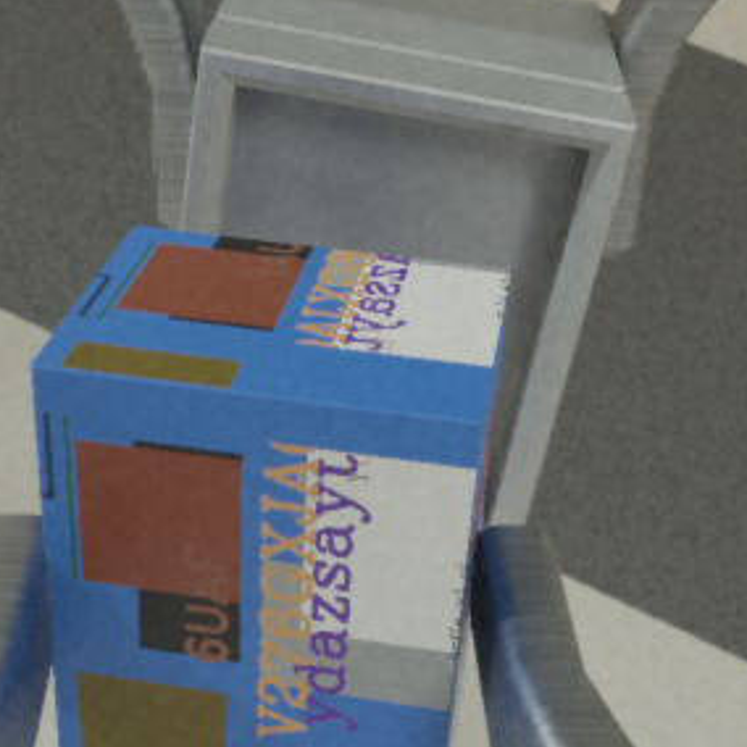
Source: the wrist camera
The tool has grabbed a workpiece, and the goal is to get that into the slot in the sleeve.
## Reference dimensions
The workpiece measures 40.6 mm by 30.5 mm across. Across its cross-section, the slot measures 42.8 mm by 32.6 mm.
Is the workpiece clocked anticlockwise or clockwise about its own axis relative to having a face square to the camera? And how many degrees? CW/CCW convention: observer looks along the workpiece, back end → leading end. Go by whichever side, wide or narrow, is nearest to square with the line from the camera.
15° anticlockwise
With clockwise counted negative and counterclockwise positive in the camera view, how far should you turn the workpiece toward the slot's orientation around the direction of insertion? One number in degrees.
-7°
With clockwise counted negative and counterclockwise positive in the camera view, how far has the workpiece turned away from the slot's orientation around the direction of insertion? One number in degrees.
+7°
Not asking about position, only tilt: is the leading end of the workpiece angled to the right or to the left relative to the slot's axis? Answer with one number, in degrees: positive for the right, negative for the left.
7
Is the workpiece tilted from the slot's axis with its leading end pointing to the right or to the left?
right
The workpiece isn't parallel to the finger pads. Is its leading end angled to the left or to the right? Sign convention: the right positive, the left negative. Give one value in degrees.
12
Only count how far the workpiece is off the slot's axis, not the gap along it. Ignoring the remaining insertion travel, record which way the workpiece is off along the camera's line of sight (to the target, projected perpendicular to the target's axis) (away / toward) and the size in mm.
Away, 3.3 mm
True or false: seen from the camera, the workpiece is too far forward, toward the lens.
False
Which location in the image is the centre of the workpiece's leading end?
[311, 461]
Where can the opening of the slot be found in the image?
[371, 332]
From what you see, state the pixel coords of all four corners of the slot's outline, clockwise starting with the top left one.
[232, 89], [592, 155], [489, 538], [181, 485]
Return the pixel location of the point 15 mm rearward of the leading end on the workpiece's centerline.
[275, 560]
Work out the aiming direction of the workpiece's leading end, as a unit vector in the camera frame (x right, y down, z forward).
[0.17, -0.51, 0.84]
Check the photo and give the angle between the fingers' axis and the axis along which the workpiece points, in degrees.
12
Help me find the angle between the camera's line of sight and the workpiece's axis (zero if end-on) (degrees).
33
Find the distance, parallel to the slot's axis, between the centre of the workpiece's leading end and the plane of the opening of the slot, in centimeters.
1.90 cm
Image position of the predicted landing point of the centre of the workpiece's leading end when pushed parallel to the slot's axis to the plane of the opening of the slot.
[327, 358]
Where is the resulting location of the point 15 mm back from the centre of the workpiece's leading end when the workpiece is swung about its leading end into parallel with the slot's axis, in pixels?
[296, 563]
